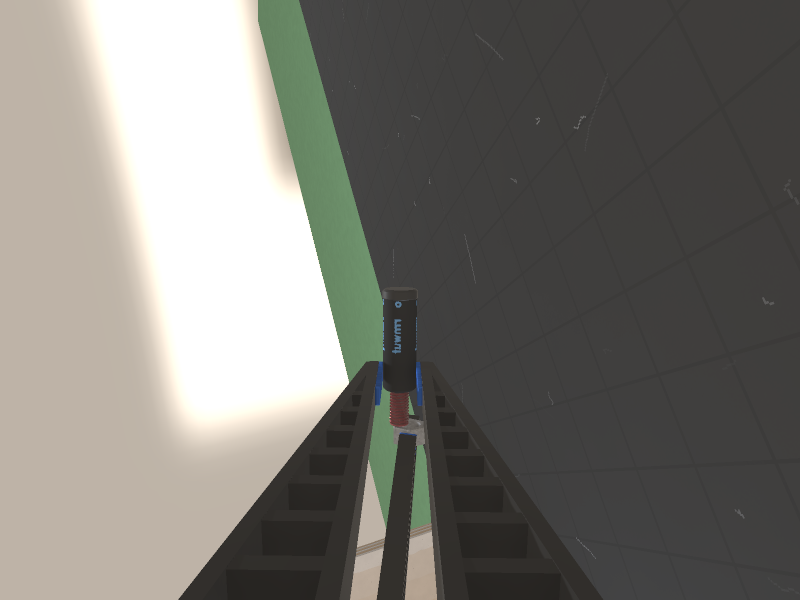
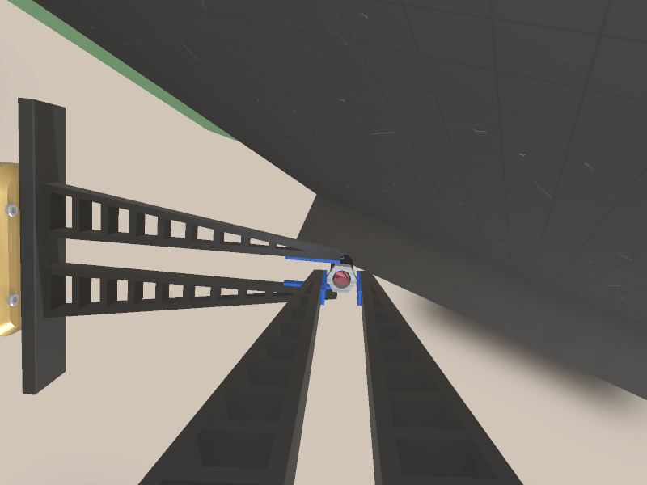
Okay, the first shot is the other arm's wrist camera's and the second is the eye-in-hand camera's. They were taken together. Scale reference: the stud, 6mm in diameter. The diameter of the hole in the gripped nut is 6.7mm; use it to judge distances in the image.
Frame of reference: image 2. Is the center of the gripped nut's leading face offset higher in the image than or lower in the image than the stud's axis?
Higher

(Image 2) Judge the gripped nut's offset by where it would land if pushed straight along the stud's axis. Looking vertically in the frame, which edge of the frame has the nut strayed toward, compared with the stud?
The top edge

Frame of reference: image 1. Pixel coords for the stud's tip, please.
[399, 423]

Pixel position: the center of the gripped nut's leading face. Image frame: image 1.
[409, 424]

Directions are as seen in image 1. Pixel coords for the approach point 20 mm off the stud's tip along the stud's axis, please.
[398, 485]

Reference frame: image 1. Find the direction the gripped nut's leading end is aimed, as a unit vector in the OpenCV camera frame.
[0.01, -0.99, -0.13]

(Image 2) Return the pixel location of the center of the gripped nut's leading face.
[341, 276]

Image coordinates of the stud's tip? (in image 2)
[341, 284]

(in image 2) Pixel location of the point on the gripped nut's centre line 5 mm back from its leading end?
[341, 279]

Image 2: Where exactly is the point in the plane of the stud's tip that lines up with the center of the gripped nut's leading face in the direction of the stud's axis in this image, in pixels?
[341, 276]

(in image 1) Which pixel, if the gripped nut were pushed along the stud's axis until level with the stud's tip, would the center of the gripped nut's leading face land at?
[409, 423]

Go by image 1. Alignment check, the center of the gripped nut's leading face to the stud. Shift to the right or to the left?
Left

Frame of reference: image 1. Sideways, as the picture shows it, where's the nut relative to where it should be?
Too far right
